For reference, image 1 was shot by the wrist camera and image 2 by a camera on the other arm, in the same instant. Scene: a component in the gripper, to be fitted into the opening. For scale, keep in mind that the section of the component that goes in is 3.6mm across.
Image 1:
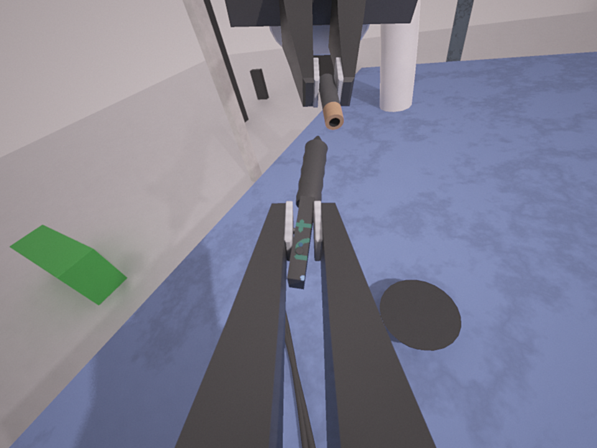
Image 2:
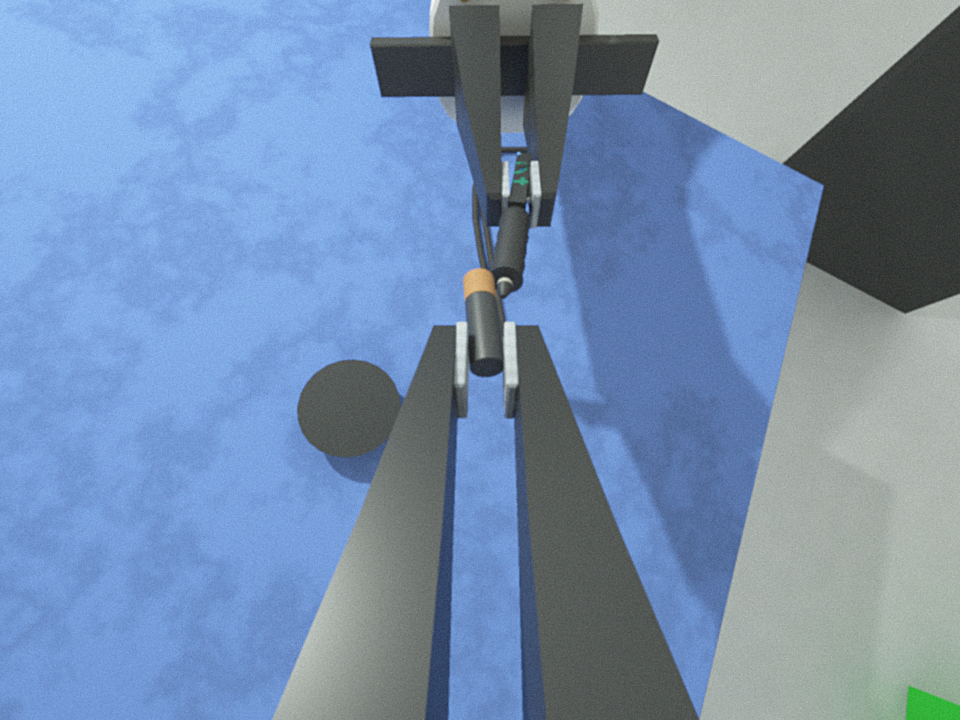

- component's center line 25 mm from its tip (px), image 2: [513, 231]
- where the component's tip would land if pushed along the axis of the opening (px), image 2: [503, 297]
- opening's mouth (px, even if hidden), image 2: [478, 280]
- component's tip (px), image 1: [317, 137]
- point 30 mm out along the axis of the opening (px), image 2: [470, 201]
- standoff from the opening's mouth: 0 mm
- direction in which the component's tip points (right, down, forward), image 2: [-0.15, 0.80, -0.58]

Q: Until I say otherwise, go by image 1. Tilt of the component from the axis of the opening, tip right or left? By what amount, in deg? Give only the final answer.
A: 13 deg right

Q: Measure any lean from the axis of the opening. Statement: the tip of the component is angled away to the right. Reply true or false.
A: true
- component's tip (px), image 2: [503, 296]

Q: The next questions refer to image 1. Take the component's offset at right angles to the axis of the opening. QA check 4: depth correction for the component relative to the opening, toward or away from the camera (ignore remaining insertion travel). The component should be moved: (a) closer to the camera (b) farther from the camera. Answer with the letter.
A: a
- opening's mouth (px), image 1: [334, 122]
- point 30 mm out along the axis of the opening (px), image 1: [348, 189]
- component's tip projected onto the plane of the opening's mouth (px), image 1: [317, 136]
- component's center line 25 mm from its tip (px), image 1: [309, 190]

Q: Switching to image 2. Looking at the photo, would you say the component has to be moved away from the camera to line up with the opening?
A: No

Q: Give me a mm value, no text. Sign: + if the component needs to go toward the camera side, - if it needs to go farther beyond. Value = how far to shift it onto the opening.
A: 7

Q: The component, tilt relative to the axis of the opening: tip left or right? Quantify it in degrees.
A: 13 deg left
